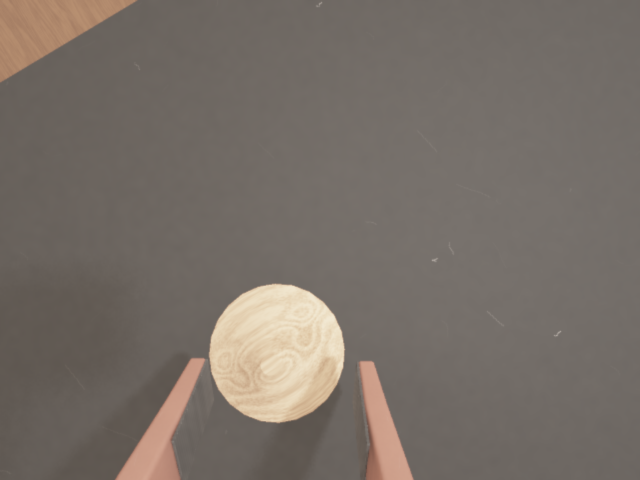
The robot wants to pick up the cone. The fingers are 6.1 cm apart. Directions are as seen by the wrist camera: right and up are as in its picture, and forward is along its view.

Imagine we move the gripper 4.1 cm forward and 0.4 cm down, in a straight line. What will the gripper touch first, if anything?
The cone
